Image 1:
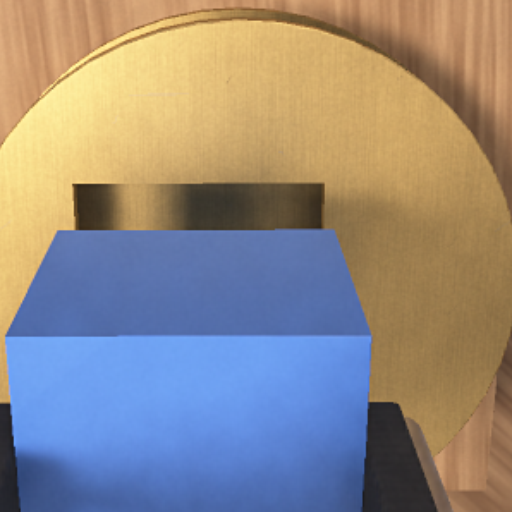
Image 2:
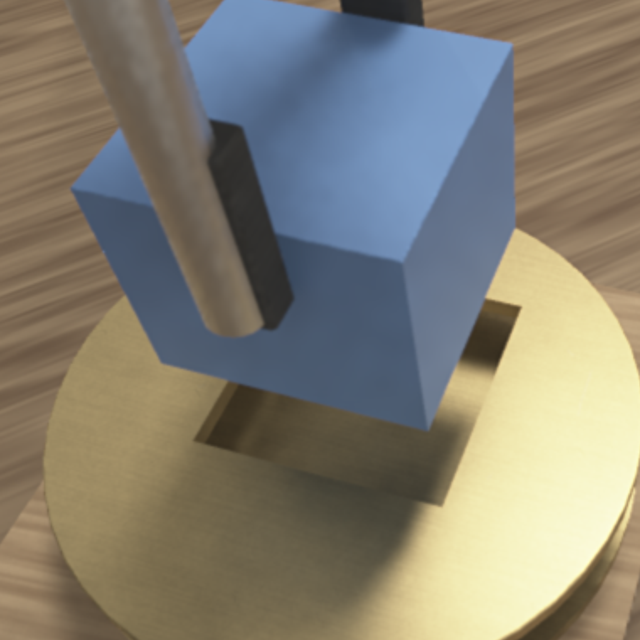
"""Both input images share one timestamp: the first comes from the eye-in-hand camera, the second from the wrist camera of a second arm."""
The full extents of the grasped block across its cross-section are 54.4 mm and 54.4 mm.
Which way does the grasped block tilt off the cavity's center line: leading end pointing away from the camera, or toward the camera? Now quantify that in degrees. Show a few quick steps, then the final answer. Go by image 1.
Leading end at (197, 353)
30 mm back along its center line: (192, 439)
If it were straight, that would be at (192, 439)
The difference has a component of 0.0 px away from the camera
At about 5.01 px/mm, that's 0.0 / 5.01 = 0.0 mm
Its back end leans asin(0.0 / 30) = 0° that way
So: 0°
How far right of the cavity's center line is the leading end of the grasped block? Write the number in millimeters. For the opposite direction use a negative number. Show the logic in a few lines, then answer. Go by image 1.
Leading end at (197, 353), cavity at (199, 298)
Gap along the axis ≈ 25.8 mm
Pushed straight in, it lands at (199, 298)
Its miss has a component of 0.0 px right
Scale that way ≈ 4.27 px/mm
Offset = 0.0 / 4.27 = 0.0 mm
So: 0.0
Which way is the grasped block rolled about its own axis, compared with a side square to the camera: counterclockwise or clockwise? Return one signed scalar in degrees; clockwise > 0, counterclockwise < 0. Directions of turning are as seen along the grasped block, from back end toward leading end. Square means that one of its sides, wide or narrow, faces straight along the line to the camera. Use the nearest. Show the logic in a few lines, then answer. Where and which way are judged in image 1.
Across its leading end, its midline runs from (65, 353) to (329, 353)
Square to the camera, that would run from (64, 347) to (329, 359)
So it's rolled about 3° counterclockwise
So: -3
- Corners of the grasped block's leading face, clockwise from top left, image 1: (57, 230), (334, 229), (325, 466), (72, 466)
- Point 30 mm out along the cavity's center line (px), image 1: (196, 363)
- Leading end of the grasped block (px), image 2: (347, 292)
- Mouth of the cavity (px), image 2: (365, 370)
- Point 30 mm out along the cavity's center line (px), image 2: (344, 278)
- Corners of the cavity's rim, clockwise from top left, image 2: (301, 256), (522, 306), (442, 507), (192, 441)
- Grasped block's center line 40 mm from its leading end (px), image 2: (310, 130)
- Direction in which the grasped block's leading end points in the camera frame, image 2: [0.00, 0.55, 0.83]
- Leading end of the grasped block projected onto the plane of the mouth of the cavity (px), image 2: (365, 370)
